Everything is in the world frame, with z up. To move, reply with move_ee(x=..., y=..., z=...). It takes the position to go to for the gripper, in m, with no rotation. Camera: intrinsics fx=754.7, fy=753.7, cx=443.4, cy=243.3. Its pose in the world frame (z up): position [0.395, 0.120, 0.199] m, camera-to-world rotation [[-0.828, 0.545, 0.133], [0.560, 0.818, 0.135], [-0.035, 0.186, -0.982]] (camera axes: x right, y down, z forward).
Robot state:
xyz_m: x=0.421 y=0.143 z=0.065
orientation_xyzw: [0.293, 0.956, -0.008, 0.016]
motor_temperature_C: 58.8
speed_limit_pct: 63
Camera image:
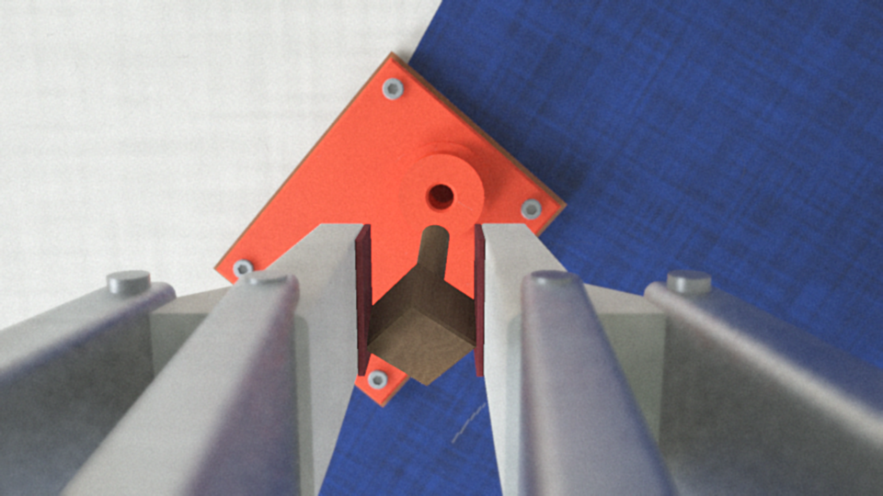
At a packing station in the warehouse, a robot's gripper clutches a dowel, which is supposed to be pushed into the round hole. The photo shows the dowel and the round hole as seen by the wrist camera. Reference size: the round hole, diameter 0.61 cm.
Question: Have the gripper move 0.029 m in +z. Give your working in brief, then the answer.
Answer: Now at x=0.421 y=0.143 z=0.065
Move by x=0.000 y=0.000 z=0.029
x: 0.421 + 0.000 = 0.421
y: 0.143 + 0.000 = 0.143
z: 0.065 + 0.029 = 0.094
So: move_ee(x=0.421, y=0.143, z=0.094)
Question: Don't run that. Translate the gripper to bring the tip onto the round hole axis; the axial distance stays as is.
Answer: move_ee(x=0.418, y=0.139, z=0.065)
